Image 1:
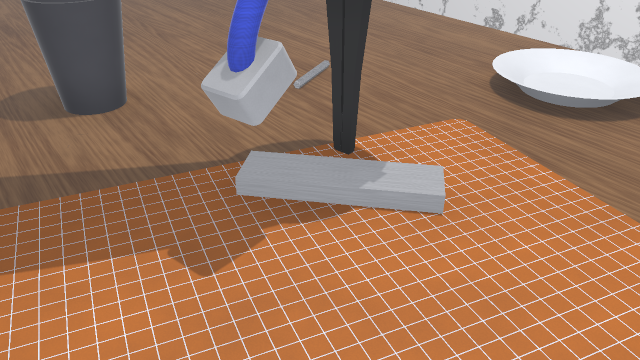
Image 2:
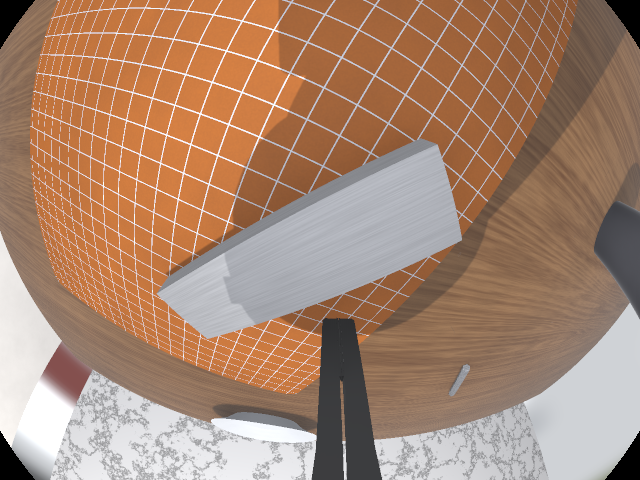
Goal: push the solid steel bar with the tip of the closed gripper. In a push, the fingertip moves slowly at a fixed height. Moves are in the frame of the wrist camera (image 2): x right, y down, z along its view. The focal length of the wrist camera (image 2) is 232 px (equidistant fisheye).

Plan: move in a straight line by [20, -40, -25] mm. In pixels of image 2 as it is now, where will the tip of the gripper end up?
[397, 235]

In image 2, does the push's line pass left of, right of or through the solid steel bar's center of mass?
Right of it

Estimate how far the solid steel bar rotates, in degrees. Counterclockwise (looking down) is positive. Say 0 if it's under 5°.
13
